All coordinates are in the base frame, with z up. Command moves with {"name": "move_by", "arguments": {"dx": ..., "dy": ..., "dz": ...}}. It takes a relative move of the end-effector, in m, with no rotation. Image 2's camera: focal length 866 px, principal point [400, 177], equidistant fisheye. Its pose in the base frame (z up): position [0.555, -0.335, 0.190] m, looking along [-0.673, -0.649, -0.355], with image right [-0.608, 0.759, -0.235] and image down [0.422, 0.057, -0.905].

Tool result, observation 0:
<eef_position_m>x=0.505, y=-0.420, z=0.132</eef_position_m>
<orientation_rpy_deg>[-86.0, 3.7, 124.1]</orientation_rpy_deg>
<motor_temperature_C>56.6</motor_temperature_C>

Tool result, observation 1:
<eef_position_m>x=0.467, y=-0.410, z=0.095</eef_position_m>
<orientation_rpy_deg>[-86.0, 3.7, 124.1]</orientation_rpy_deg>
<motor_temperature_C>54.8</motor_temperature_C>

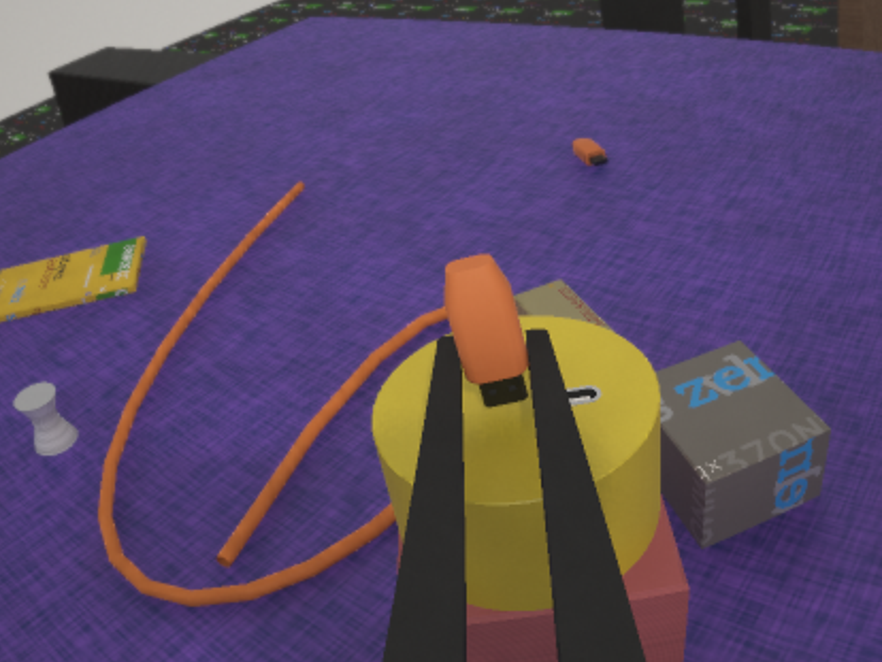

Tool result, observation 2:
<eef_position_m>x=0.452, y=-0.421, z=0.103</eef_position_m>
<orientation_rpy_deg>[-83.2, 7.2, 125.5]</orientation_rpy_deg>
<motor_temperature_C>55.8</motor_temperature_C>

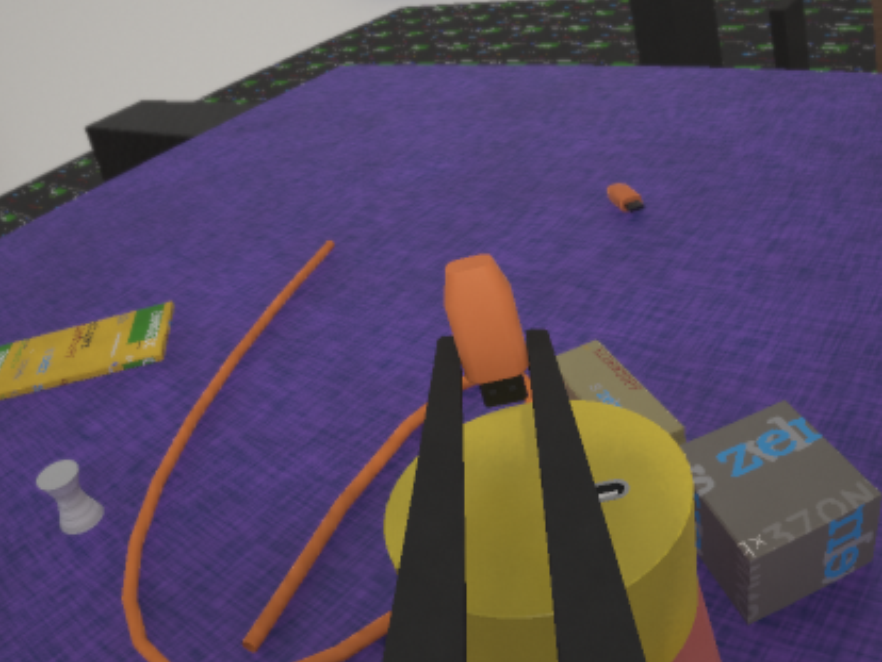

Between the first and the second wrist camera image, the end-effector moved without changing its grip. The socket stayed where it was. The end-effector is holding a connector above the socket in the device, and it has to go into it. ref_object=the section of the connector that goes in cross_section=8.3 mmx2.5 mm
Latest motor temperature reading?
55.8 C
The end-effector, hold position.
{"name": "move_by", "arguments": {"dx": 0.000, "dy": 0.000, "dz": 0.000}}
